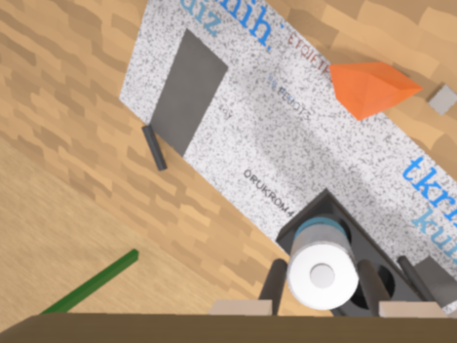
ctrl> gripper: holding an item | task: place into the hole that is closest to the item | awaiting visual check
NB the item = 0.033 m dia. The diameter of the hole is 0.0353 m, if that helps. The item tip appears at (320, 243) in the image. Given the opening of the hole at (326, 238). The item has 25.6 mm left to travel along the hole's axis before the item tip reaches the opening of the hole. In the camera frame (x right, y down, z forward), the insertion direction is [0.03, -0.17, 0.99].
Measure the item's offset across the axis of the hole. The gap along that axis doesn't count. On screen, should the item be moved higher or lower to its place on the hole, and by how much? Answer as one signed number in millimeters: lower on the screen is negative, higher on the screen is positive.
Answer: -3.2 mm

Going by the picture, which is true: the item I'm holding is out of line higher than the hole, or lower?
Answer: higher

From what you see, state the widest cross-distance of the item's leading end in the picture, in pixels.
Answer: 53

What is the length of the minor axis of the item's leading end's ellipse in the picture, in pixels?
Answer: 51

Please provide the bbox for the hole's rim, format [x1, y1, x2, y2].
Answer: [301, 213, 351, 263]

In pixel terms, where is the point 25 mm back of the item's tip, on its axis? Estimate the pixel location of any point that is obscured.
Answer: (321, 254)

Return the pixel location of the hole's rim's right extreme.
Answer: (351, 238)

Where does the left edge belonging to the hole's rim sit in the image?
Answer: (300, 238)

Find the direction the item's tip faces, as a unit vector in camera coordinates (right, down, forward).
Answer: [0.03, -0.17, 0.99]

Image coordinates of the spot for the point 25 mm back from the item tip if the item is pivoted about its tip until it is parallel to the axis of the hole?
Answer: (321, 254)

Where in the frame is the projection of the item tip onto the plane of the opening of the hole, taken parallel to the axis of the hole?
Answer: (320, 234)
